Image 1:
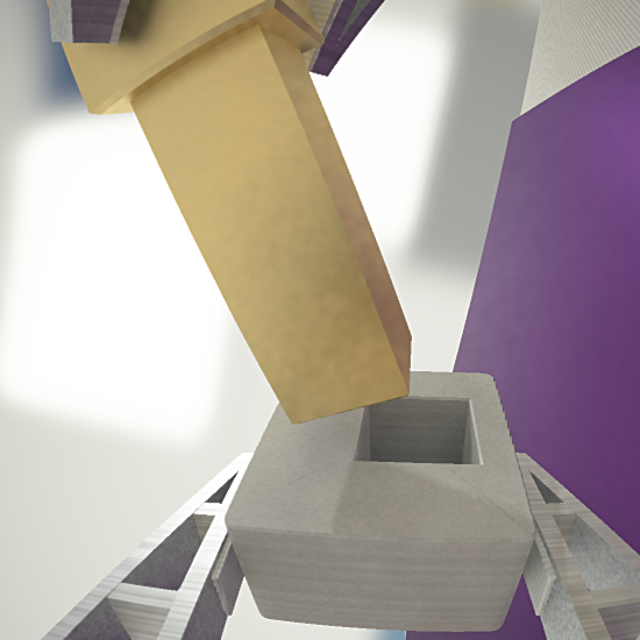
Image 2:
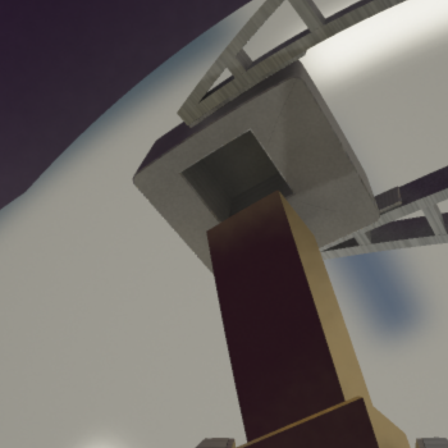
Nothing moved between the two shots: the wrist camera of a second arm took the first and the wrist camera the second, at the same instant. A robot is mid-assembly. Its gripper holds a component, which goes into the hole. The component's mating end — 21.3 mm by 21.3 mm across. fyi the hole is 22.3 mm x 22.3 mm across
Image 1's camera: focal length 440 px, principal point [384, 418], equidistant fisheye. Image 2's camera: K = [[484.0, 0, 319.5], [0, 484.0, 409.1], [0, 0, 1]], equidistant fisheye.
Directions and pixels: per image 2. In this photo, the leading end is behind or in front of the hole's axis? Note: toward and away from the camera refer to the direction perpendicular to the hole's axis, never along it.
Behind

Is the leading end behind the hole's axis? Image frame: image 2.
Yes

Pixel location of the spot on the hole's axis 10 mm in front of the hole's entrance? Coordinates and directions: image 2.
[234, 198]

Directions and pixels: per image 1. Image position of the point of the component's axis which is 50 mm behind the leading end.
[242, 120]

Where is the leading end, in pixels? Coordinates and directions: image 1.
[357, 379]

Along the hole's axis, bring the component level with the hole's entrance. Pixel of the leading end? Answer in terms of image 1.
[359, 426]

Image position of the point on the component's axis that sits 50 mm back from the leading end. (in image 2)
[307, 398]

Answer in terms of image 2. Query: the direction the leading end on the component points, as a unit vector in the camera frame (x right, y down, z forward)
[-0.25, -0.89, 0.37]

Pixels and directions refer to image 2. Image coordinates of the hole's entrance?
[237, 182]

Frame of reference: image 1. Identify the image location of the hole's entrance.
[419, 426]

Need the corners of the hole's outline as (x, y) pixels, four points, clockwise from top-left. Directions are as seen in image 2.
[180, 173], [250, 130], [293, 194], [226, 230]

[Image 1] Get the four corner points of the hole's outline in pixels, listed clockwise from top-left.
[368, 396], [469, 399], [480, 463], [357, 459]

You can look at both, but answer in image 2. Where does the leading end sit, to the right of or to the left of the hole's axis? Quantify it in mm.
Right, 8.1 mm

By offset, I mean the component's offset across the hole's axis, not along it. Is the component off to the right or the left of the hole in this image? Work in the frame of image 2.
The right

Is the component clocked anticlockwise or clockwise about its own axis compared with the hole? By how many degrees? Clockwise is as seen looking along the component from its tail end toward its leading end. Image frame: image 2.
Clockwise, 1 deg

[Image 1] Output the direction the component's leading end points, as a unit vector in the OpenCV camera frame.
[0.33, 0.77, 0.54]

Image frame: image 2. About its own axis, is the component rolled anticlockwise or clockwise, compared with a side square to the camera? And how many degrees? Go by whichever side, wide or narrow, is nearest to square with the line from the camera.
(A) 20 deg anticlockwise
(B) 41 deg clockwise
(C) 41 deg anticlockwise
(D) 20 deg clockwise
A

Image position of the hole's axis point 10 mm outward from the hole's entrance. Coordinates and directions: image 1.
[420, 382]

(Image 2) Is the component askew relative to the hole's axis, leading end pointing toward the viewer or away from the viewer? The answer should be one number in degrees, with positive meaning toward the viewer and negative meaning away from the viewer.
13

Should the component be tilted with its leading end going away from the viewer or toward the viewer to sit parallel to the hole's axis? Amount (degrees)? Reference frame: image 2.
Away, 13 deg

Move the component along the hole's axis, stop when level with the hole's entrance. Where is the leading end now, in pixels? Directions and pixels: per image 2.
[263, 212]

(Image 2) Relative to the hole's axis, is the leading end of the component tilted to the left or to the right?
Left

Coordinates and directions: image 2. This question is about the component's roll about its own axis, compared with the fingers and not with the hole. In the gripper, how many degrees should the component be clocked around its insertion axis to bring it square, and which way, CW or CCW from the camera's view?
24° CW

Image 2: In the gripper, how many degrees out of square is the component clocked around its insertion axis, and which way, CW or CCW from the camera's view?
24° CCW

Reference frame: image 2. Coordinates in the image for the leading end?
[261, 231]

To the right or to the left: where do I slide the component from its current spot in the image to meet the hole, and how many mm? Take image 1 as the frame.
To the right, 11.9 mm

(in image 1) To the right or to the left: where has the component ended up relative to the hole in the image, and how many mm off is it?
To the left, 11.9 mm
